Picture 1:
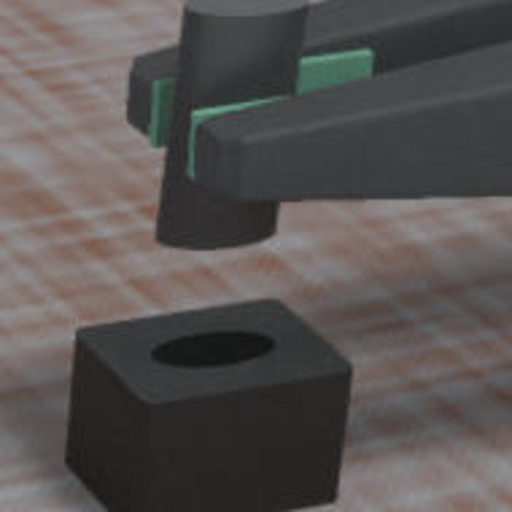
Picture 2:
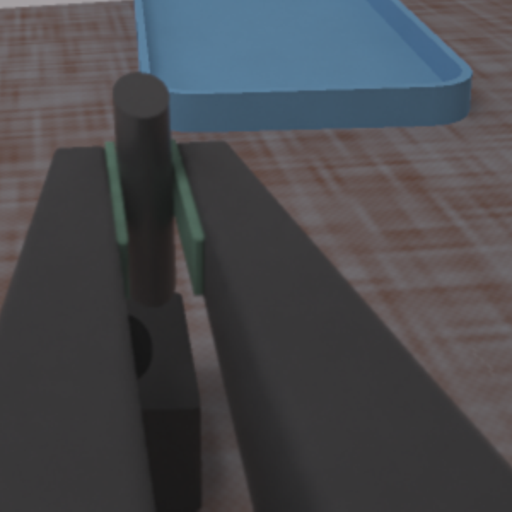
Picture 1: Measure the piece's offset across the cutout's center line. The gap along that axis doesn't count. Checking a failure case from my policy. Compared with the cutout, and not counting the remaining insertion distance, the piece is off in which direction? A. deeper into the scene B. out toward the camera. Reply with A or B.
A

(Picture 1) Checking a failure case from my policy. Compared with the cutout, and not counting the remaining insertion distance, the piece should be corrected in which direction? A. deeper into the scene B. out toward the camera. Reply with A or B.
B

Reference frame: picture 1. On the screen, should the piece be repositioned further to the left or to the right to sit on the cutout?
It should be repositioned further to the right.

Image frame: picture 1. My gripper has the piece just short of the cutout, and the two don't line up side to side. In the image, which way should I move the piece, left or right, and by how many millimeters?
Right, 1.1 mm

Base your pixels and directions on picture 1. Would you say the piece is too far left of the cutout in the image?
Yes

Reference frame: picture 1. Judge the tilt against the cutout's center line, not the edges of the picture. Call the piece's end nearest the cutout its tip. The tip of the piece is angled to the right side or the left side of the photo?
It is angled to the left side.

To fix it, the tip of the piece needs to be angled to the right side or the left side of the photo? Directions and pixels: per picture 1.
It needs to be angled to the right side.

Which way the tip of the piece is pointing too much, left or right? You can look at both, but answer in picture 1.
It points too much to the left.
